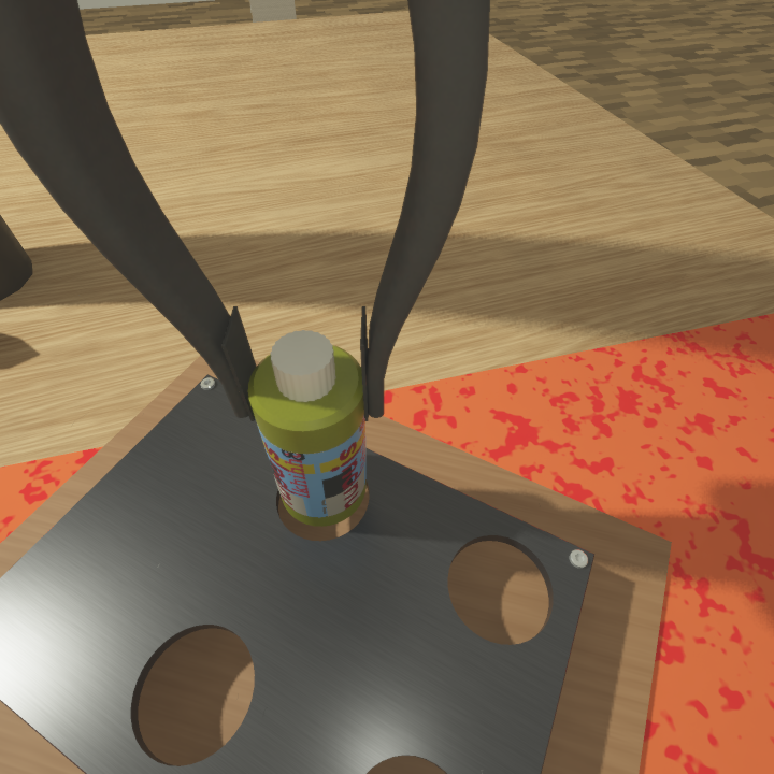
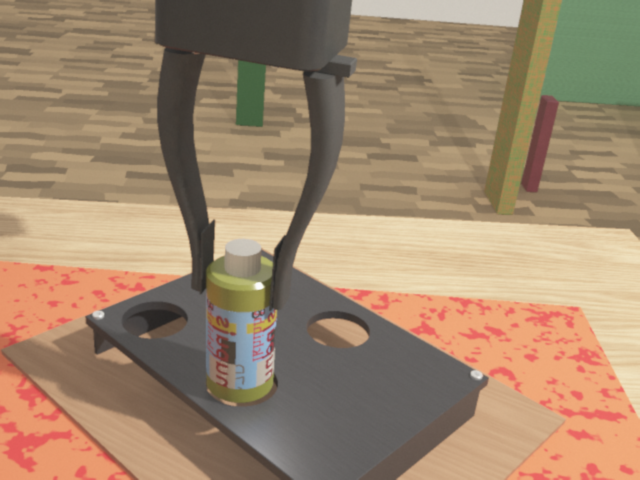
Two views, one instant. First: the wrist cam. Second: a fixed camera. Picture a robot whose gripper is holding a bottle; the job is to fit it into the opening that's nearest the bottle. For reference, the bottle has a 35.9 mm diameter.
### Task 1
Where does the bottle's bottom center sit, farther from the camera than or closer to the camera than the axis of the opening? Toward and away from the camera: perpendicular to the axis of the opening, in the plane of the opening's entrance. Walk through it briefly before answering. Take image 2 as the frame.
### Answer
Image 2: bottom at (239, 383), opening at (242, 382)
Image 1: bottom at (324, 487), opening at (323, 495)
Let g be the gap along the axis, d the offset away from image 2's camera, and s the offset to the right in image 2
s ≈ -1.2 mm
In image 2 it looks -0.7 mm out along the axis: 0.78 g + 0.63 d = -0.7
In image 1 it looks 3.0 mm out along the axis: 0.45 g - 0.89 d - 0.05 s = 3.0
Solving: g = 1.3 mm, d = -2.7 mm
Final answer: Closer
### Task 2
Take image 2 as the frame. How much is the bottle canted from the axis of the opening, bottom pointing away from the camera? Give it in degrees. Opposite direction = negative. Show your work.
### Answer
Bottom at (239, 383)
50 mm back along its center line: (241, 306)
If it were straight, that would be at (243, 306)
The difference has a component of 0.3 px farther from the camera
At about 1.08 px/mm, that's 0.3 / 1.08 = 0.3 mm
Its tail end leans asin(0.3 / 50) = 0° that way
Final answer: 0
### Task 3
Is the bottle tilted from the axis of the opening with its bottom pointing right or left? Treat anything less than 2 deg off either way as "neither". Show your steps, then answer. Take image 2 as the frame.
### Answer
Bottom at (239, 383)
50 mm back along its center line: (241, 306)
If it were straight, that would be at (243, 306)
The difference has a component of 1.6 px left
At about 1.96 px/mm, that's 1.6 / 1.96 = 0.8 mm
Its tail end leans asin(0.8 / 50) = 1° that way, so its bottom points right
Final answer: neither
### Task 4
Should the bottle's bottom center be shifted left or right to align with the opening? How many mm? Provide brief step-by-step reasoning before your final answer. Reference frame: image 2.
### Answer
Bottom at (239, 383), opening at (242, 382)
Gap along the axis ≈ 1.2 mm
Pushed straight in, it lands at (239, 385)
Its miss has a component of 2.3 px left
Scale that way ≈ 1.85 px/mm
Offset = 2.3 / 1.85 = 1.2 mm
Final answer: Right, 1.2 mm
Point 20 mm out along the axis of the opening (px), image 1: (318, 472)
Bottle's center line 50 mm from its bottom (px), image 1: (313, 420)
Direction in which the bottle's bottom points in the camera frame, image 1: [-0.03, 0.63, 0.78]
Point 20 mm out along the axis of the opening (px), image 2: (243, 352)
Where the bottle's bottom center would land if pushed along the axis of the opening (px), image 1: (324, 489)
